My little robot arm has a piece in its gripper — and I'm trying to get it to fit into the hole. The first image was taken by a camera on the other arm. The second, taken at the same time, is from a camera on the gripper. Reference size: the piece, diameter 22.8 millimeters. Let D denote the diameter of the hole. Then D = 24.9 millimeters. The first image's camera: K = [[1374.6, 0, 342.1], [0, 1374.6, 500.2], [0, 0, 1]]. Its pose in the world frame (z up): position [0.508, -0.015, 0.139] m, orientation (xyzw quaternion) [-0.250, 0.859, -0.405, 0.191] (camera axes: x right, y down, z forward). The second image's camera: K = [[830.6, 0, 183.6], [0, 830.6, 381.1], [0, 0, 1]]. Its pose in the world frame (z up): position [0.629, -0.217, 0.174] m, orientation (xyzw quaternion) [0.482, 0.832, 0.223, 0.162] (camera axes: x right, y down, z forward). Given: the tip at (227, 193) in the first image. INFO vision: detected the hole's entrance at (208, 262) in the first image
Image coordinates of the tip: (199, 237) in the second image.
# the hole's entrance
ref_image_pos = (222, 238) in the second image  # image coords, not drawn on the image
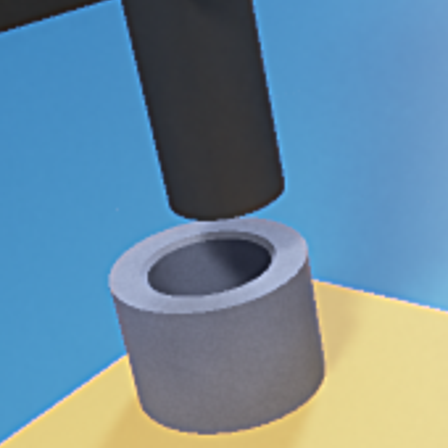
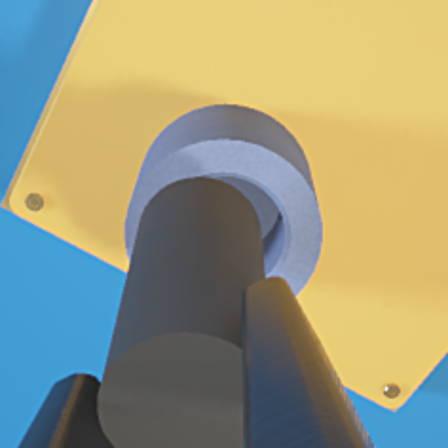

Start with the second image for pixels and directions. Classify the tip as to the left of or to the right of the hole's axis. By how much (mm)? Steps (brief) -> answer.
Tip at (199, 237), hole at (222, 238)
Gap along the axis ≈ 12.3 mm
Pushed straight in, it lands at (202, 213)
Its miss has a component of 22.6 px to the left
Scale that way ≈ 5.05 px/mm
Offset = 22.6 / 5.05 = 4.5 mm
Answer: 4.5 mm left
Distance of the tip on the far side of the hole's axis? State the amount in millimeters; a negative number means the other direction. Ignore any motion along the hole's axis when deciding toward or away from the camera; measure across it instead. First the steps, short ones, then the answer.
The second image: tip at (199, 237), hole at (222, 238)
The first image: tip at (227, 193), hole at (208, 262)
Let g be the gap along the axis, d the offset away from the second image's camera, and s the offset to the right in the second image
s ≈ -4.5 mm
In the second image it looks -0.2 mm out along the axis: 0.38 g + 0.93 d + 0.03 s = -0.2
In the first image it looks 12.2 mm out along the axis: 0.9 g + 0.15 d - 0.42 s = 12.2
Solving: g = 12.3 mm, d = -5.1 mm
Answer: -5.1
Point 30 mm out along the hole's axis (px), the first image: (178, 116)
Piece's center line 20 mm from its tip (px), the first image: (206, 93)
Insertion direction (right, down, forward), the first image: [0.12, 0.79, 0.60]
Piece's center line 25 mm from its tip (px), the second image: (194, 298)
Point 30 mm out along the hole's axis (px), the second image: (219, 306)
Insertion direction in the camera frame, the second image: [0.06, -0.53, 0.85]
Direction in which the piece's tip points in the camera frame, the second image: [0.04, -0.54, 0.84]
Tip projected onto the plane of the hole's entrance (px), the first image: (237, 251)
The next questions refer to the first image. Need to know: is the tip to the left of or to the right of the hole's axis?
Right
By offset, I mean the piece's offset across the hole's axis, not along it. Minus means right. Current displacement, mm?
-6.2 mm
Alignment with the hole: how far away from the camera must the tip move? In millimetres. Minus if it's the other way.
-2.6
